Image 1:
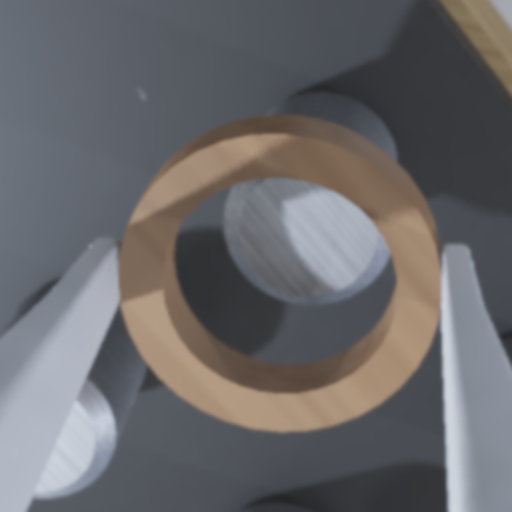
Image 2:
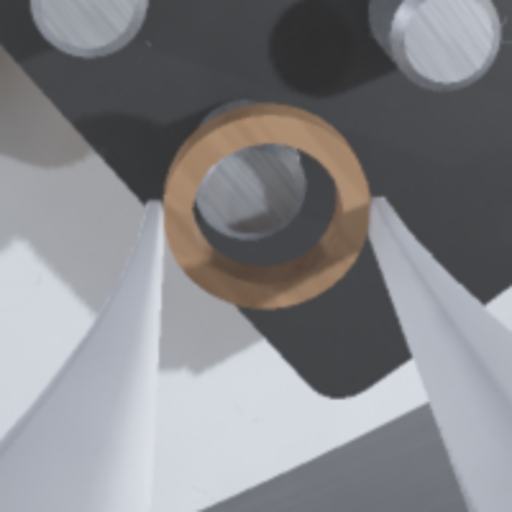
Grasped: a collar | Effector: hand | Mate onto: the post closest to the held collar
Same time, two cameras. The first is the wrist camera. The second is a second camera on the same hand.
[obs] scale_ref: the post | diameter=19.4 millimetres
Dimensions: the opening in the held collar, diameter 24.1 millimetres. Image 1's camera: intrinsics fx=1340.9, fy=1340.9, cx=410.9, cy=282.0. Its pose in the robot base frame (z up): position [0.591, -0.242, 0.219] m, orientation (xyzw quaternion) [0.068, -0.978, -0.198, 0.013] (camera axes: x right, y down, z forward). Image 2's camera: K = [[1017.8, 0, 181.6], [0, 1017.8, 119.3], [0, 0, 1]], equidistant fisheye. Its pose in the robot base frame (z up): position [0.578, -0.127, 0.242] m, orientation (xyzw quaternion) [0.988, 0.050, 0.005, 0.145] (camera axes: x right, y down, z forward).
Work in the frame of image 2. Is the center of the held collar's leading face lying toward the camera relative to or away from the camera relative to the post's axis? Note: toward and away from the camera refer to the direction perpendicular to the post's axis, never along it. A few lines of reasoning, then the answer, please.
Image 2: leading end at [264, 199], post at [250, 192]
Image 1: leading end at [286, 263], post at [308, 232]
Let g be the gap along the axis, d the offset away from image 2's camera, and s the offset to the right in image 2
s ≈ 2.0 mm
In image 2 it looks 1.6 mm out along the axis: 0.36 g + 0.93 d - 0.02 s = 1.6
In image 1 it looks 3.7 mm out along the axis: 0.36 g - 0.87 d + 0.34 s = 3.7
Solving: g = 6.5 mm, d = -0.8 mm
Answer: Toward

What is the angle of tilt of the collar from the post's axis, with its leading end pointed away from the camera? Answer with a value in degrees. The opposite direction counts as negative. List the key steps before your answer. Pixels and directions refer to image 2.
Leading end at [264, 199]
10 mm back along its center line: [269, 222]
If it were straight, that would be at [269, 223]
The difference has a component of 0.2 px toward the camera
At about 5.9 px/mm, that's 0.2 / 5.9 = 0.0 mm
Its rear end leans asin(0.0 / 10) = 0° that way
Answer: 0

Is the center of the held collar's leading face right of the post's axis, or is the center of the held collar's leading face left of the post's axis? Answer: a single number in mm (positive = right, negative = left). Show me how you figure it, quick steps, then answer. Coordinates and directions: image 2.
Leading end at [264, 199], post at [250, 192]
Gap along the axis ≈ 6.6 mm
Pushed straight on, it lands at [261, 186]
Its miss has a component of 11.9 px right
Scale that way ≈ 5.84 px/mm
Offset = 11.9 / 5.84 = 2.0 mm
Answer: 2.0
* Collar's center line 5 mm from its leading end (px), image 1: [282, 281]
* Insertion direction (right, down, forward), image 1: [0.00, -0.39, 0.92]
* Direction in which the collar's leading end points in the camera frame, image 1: [0.01, -0.39, 0.92]
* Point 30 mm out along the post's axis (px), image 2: [262, 266]
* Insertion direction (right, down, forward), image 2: [0.01, -0.29, 0.96]
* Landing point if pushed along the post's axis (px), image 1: [291, 241]
